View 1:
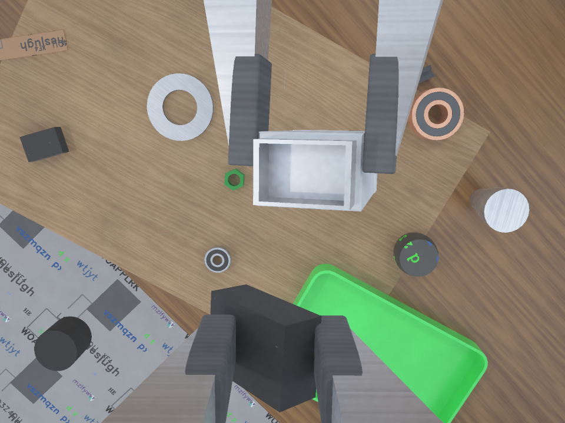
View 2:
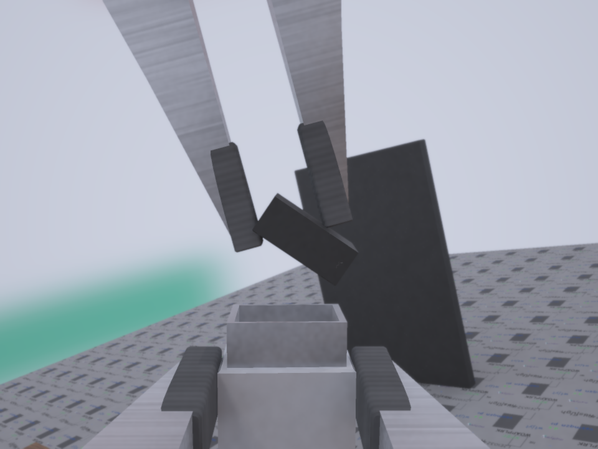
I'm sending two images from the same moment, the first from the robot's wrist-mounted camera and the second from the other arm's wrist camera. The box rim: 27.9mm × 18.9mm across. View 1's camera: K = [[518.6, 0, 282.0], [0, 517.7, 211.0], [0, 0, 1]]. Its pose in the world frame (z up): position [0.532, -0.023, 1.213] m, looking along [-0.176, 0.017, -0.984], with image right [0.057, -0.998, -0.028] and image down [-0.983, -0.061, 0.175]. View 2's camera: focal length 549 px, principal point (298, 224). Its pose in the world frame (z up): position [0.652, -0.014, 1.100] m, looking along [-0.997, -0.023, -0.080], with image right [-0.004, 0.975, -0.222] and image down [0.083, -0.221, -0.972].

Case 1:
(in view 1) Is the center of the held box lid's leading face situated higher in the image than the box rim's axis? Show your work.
Leading end at (279, 336), box rim at (300, 174)
Gap along the axis ≈ 8.9 mm
Pushed straight on, it lands at (287, 325)
Its miss has a component of 151.6 px toward the bottom of the picture
Scale that way ≈ 3.39 px/mm
Offset = 151.6 / 3.39 = 44.7 mm
Final answer: no
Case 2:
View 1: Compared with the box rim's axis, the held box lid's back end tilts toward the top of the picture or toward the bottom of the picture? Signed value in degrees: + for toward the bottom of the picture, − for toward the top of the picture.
-3
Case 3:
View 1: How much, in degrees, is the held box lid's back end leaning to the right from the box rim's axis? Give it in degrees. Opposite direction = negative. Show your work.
Leading end at (279, 336)
10 mm back along its center line: (251, 345)
If it were straight, that would be at (269, 351)
The difference has a component of 20.3 px to the left
At about 3.66 px/mm, that's 20.3 / 3.66 = 5.5 mm
Its back end leans asin(5.5 / 10) = 33° that way, so its leading end points to the right
Final answer: -33
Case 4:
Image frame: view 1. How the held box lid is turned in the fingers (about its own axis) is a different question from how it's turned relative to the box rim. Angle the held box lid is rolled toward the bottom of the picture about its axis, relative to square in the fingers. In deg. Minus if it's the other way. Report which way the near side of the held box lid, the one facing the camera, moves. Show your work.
Across its leading end, its midline runs from (277, 374) to (281, 298)
Square in the fingers, that would run from (278, 375) to (279, 297)
So it's rolled about 4° toward the bottom of the picture
Final answer: +4
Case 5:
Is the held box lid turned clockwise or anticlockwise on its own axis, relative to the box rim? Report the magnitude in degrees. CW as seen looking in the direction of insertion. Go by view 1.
clockwise, 2°
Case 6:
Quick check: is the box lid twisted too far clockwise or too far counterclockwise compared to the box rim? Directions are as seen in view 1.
clockwise
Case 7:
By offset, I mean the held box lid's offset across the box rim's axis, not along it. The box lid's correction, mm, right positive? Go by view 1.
3.9 mm
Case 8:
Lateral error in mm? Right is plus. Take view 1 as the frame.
-3.9 mm
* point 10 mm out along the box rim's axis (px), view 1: (292, 177)
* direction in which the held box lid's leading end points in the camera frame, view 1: [0.75, -0.06, 0.66]
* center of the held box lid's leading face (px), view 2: (294, 252)
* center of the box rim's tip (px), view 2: (286, 312)
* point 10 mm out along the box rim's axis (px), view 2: (286, 272)
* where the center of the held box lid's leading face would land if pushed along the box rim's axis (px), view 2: (293, 279)
